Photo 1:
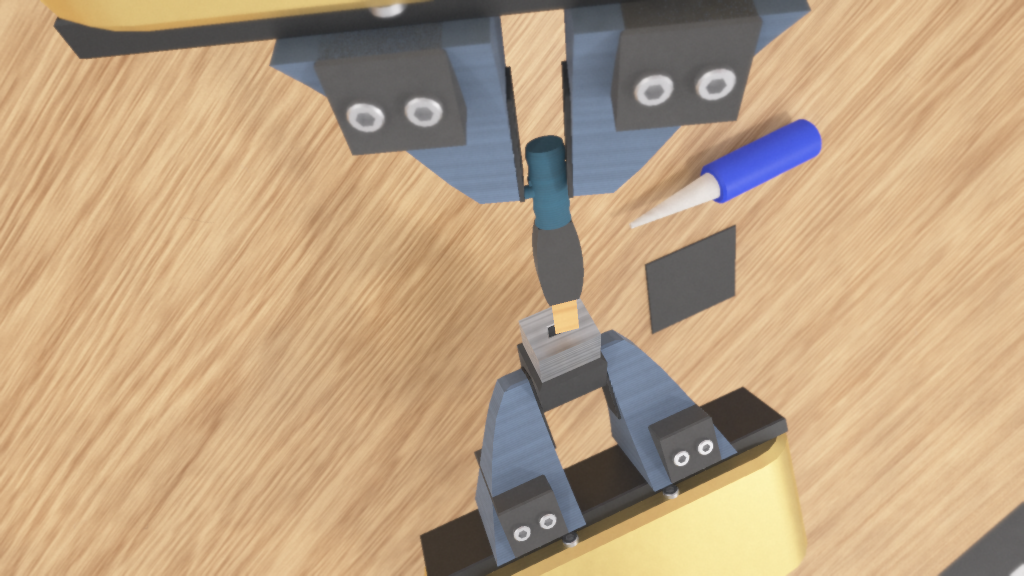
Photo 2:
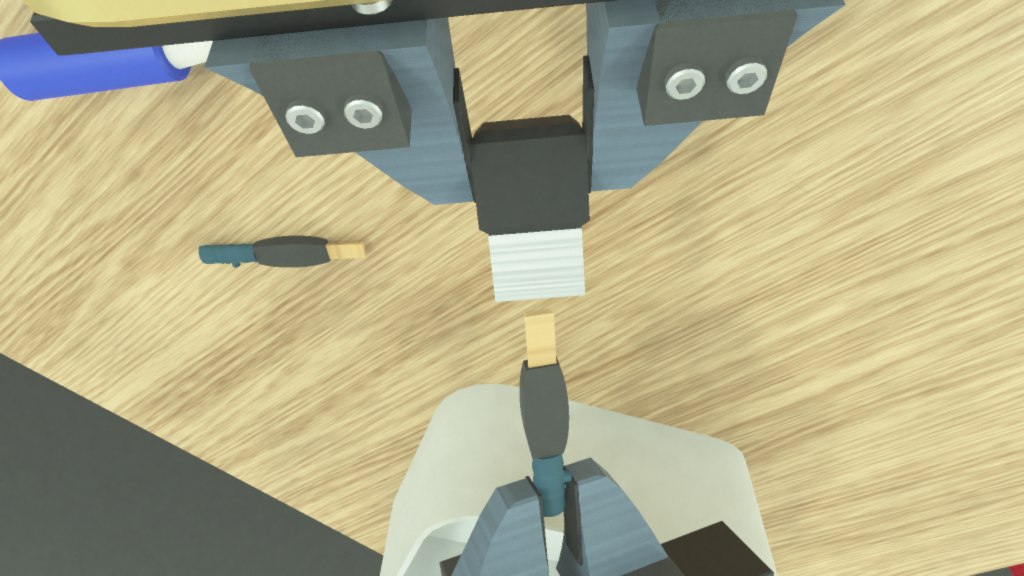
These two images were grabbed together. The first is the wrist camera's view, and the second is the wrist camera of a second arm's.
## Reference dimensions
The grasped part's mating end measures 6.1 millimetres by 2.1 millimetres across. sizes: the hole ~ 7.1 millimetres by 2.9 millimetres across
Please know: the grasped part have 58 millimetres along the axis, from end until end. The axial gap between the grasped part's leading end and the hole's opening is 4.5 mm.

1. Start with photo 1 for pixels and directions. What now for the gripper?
Swing the grasped part's tail end 8° toward the camera, pivoting on its tip. Roll it 10° counterclockwise, as seen from its tail end. Move the grasped part 1.8 mm left and 2.7 mm away from the camera. Then push it straight in.
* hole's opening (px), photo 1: (559, 327)
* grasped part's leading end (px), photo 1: (566, 328)
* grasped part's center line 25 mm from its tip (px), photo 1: (558, 262)
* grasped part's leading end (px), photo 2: (538, 312)
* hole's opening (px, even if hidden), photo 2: (539, 286)
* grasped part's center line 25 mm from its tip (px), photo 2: (544, 406)
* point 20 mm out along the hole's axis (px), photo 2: (546, 370)
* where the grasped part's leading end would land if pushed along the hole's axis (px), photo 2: (536, 292)
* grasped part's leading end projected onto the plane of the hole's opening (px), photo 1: (566, 336)
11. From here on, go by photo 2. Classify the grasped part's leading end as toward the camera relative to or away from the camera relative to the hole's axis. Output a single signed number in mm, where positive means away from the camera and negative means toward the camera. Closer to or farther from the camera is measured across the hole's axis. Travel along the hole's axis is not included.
-3.2
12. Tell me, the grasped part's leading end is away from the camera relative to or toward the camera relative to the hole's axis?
toward
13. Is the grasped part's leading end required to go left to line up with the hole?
no
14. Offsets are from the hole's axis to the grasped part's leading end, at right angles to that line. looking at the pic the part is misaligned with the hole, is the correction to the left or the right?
to the right
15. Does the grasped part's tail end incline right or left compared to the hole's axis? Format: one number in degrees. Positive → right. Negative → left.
-1
